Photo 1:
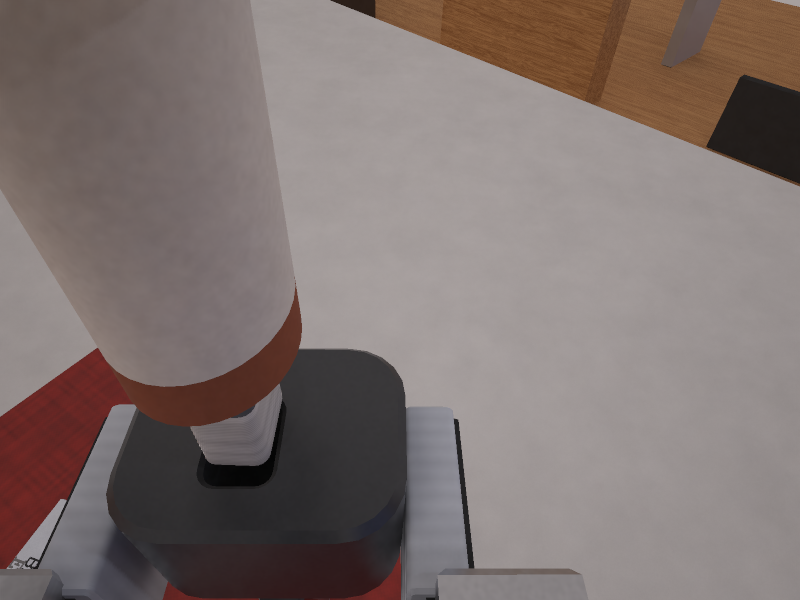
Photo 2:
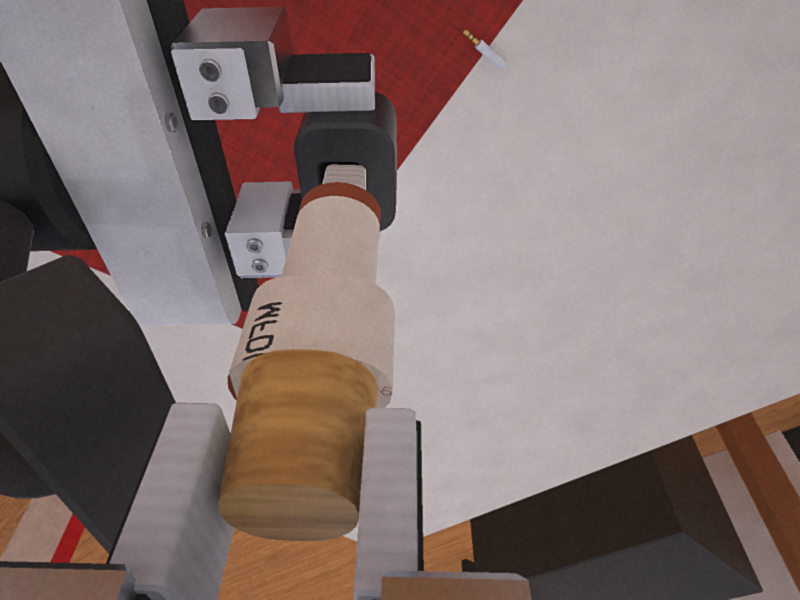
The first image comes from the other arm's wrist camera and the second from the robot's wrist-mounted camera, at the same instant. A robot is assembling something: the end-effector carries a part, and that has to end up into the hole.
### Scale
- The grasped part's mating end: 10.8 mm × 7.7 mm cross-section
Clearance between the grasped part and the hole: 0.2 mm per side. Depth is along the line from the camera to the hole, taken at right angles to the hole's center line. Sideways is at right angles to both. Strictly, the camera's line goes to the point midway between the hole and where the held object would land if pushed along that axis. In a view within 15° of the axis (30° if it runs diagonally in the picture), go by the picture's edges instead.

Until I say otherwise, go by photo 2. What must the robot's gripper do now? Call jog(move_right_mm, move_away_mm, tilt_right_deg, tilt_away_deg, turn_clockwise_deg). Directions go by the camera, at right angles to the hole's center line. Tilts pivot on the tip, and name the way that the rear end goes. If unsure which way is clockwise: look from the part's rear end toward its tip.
jog(-1.7, 0.4, 0, 0, -2)
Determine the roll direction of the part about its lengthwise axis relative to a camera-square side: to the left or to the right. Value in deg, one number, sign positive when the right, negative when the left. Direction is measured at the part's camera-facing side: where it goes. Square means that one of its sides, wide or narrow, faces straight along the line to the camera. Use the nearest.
-11
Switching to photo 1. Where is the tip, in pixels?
(246, 426)
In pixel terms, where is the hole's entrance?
(243, 439)
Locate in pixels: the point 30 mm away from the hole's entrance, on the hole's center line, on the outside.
(173, 252)
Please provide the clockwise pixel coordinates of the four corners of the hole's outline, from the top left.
(220, 399), (283, 400), (269, 484), (198, 483)
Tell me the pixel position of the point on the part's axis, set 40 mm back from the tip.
(139, 123)
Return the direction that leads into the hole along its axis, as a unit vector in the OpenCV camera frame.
[-0.03, 0.69, 0.72]
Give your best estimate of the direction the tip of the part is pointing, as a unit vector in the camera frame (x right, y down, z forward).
[-0.03, 0.69, 0.72]
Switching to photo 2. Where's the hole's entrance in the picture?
(340, 176)
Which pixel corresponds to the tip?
(346, 177)
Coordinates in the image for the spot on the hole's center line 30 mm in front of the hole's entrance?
(327, 244)
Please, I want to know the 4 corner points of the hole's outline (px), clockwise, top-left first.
(317, 163), (359, 163), (361, 189), (321, 189)
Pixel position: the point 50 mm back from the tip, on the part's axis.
(324, 304)
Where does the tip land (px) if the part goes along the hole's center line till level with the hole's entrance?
(346, 176)
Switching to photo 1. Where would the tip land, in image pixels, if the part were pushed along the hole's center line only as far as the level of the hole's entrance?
(246, 426)
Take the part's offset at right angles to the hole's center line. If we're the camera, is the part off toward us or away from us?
away from us
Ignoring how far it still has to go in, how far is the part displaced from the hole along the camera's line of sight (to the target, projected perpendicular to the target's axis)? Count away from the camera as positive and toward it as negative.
+1.5 mm
